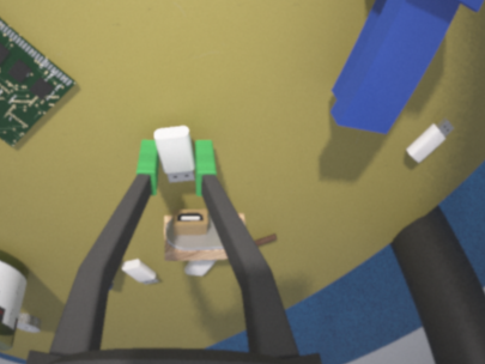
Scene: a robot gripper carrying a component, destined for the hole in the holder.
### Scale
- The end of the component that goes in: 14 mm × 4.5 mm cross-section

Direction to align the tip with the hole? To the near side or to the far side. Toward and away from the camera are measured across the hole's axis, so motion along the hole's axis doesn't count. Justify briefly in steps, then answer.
Tip at (182, 178), hole at (190, 216)
Gap along the axis ≈ 34.3 mm
Pushed straight in, it lands at (181, 214)
Its miss has a component of 2.2 px to the far side
Scale that way ≈ 1.27 px/mm
Offset = 2.2 / 1.27 = 1.7 mm
Answer: near side
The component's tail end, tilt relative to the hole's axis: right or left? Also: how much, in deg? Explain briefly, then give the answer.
Tip at (182, 178)
30 mm back along its center line: (172, 139)
If it were straight, that would be at (182, 138)
The difference has a component of 9.9 px left
At about 1.99 px/mm, that's 9.9 / 1.99 = 5.0 mm
Its tail end leans asin(5.0 / 30) = 10° that way, so its tip points right
Answer: 10° left
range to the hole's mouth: 22.7 cm
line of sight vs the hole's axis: 36°
